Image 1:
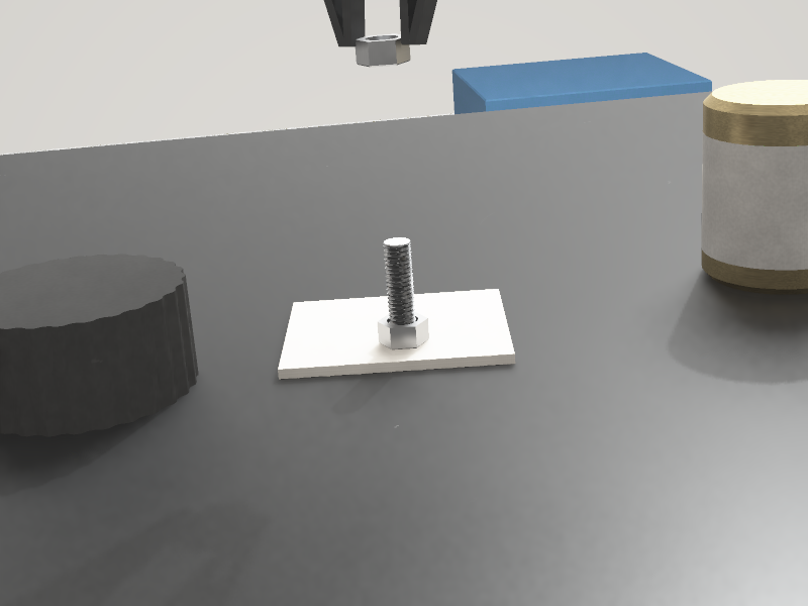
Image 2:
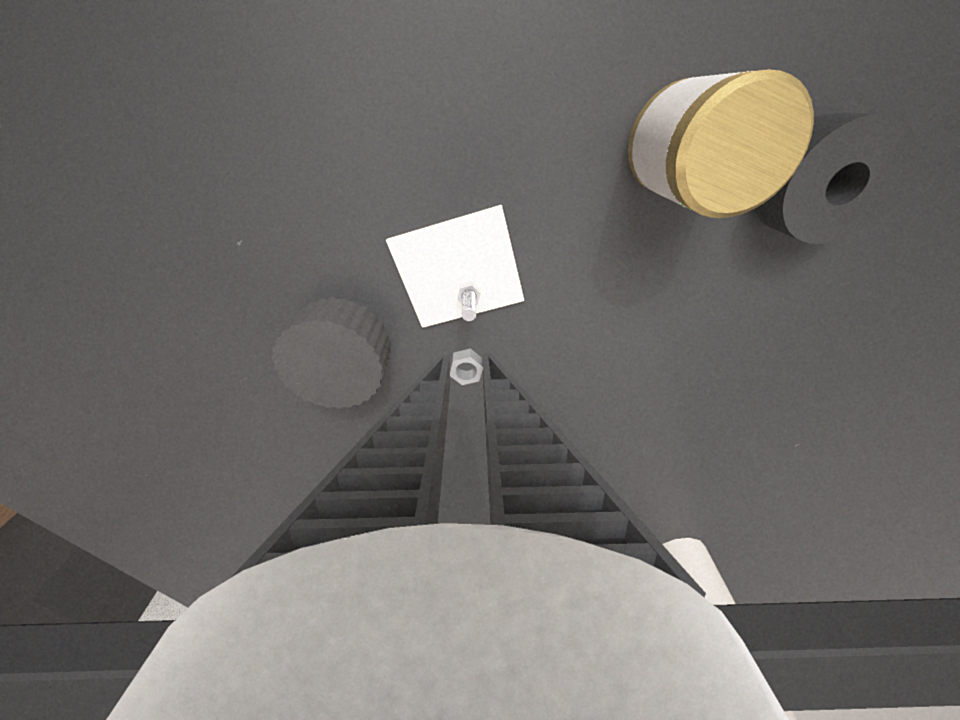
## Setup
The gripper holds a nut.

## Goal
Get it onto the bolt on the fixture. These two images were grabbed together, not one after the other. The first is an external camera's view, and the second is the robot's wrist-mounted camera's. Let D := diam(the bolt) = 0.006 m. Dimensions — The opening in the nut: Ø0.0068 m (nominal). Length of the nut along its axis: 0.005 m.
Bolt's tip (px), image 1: (396, 241)
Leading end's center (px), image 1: (383, 63)
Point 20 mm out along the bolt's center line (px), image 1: (390, 148)
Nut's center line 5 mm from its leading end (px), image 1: (381, 38)
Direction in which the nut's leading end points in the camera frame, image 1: [0.07, 0.94, 0.33]
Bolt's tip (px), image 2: (468, 315)
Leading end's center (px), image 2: (466, 362)
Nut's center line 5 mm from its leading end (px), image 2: (466, 371)
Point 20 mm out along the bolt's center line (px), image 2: (468, 340)
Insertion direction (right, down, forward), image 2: [-0.02, -0.56, 0.83]
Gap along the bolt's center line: 37.3 mm
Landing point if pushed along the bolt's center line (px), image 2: (467, 310)
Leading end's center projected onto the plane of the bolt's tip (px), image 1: (396, 238)
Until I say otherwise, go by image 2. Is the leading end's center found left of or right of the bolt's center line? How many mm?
0.8 mm left
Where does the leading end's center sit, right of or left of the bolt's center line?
Left
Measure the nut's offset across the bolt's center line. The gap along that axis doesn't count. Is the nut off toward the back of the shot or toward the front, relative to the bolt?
Toward the front
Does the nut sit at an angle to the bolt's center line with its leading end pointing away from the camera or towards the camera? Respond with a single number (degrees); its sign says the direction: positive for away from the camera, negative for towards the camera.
0
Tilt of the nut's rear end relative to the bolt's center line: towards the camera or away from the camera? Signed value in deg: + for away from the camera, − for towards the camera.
0
